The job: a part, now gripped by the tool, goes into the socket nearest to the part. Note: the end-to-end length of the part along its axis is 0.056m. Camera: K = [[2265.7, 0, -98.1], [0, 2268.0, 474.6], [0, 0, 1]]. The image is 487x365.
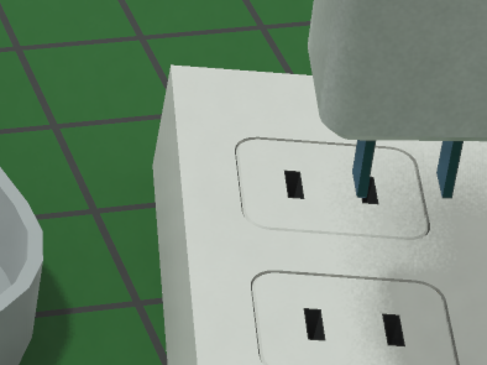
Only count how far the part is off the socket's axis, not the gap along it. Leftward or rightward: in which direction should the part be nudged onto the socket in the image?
Leftward

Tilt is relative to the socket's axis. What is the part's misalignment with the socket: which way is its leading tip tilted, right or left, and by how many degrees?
Right, 4.4 degrees

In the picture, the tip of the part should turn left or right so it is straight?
left

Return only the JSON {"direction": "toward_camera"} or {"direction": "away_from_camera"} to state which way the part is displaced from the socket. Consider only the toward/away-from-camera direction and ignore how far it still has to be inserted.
{"direction": "away_from_camera"}

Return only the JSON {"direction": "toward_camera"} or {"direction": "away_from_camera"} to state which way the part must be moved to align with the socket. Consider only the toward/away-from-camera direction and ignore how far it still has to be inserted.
{"direction": "toward_camera"}

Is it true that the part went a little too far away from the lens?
Yes
